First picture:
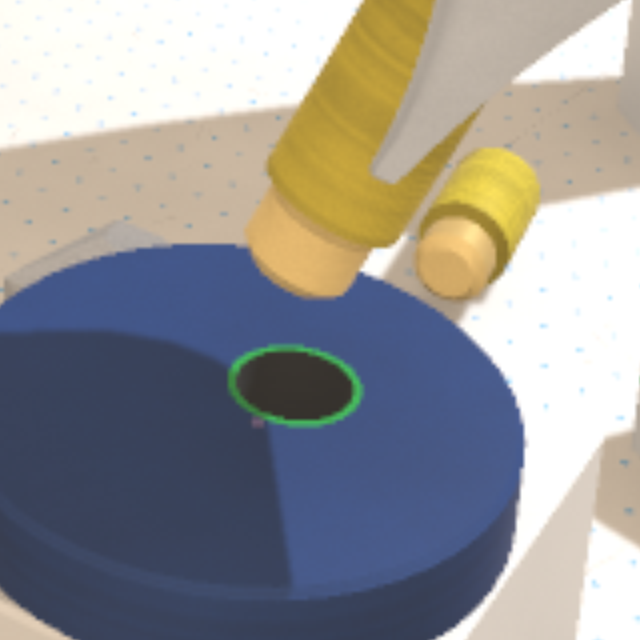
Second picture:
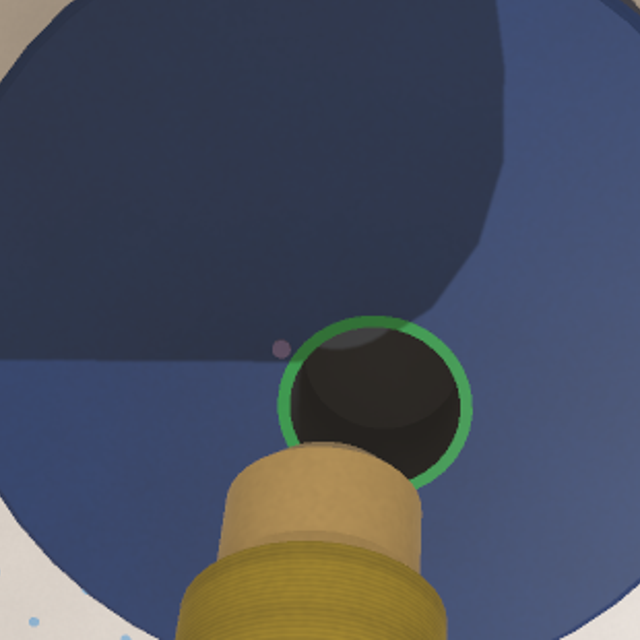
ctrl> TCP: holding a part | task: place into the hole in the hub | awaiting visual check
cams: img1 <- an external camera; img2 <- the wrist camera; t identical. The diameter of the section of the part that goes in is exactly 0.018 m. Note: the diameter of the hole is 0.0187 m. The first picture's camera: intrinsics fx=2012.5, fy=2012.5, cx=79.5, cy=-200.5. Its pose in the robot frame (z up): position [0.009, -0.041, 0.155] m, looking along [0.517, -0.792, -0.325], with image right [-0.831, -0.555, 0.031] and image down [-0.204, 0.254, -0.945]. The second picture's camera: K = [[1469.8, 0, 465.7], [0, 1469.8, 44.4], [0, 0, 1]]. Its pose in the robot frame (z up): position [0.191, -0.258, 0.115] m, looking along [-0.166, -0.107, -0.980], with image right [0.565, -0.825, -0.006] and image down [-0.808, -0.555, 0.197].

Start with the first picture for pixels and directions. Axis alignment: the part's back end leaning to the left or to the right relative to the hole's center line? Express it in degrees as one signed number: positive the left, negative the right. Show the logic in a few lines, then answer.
Tip at (287, 271)
30 mm back along its center line: (384, 114)
If it were straight, that would be at (300, 95)
The difference has a component of 85.5 px to the right
At about 6.78 px/mm, that's 85.5 / 6.78 = 12.6 mm
Its back end leans asin(12.6 / 30) = 25° that way, so its tip points to the left
Answer: -25
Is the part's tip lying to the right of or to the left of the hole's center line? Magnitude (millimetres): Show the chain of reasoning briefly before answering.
Tip at (287, 271), hole at (294, 384)
Gap along the axis ≈ 22.6 mm
Pushed straight in, it lands at (278, 396)
Its miss has a component of 15.0 px to the left
Scale that way ≈ 6.39 px/mm
Offset = 15.0 / 6.39 = 2.3 mm
Answer: Left, 2.3 mm
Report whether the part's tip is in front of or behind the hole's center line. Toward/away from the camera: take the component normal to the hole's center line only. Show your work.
The first picture: tip at (287, 271), hole at (294, 384)
The second picture: tip at (326, 484), hole at (375, 407)
Let g be the gap along the axis, d the offset away from the first picture's camera, and s the offset to the right in the first picture
s ≈ -2.4 mm
In the first picture it looks 16.6 mm out along the axis: 0.82 g + 0.57 d = 16.6
In the second picture it looks -3.4 mm across the axis (right is positive): 1.0 d = -3.4
Solving: g = 22.6 mm, d = -3.4 mm
Answer: In front
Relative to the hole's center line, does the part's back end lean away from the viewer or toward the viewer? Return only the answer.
Away
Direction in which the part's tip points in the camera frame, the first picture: [-0.45, 0.85, 0.28]
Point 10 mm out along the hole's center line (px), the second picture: (368, 450)
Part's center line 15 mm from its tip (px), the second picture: (313, 631)
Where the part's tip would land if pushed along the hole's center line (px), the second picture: (347, 382)
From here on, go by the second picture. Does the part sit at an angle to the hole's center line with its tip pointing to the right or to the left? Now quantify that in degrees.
Left, 5 degrees
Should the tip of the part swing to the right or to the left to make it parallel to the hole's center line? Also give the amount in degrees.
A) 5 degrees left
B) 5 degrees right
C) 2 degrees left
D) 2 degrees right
B
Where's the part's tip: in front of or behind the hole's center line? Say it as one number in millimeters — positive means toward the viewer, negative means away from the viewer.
2.3
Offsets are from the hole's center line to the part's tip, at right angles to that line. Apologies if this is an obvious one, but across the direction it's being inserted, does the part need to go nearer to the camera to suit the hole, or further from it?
further
